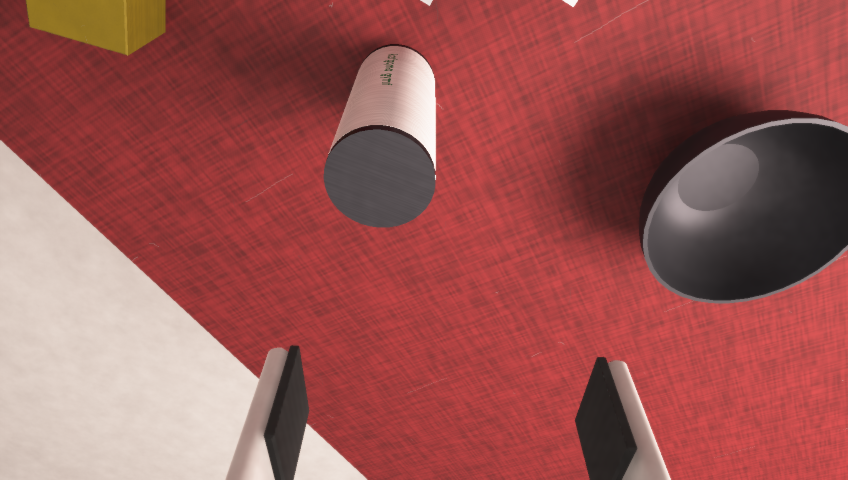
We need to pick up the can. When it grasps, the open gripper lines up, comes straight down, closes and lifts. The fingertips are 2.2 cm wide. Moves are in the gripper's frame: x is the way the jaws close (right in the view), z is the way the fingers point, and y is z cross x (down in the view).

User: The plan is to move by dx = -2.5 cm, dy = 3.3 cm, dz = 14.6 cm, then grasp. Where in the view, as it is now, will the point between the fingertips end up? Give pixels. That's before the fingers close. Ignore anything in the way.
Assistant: (383, 177)

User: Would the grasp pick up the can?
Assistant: Yes.
